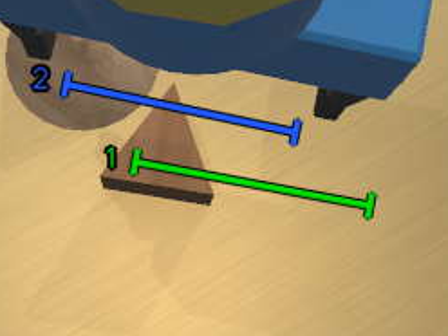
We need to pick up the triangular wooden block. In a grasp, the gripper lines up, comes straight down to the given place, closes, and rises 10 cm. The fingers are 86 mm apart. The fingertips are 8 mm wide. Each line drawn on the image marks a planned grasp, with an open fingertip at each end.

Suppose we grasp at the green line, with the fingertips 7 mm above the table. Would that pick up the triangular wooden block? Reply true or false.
false
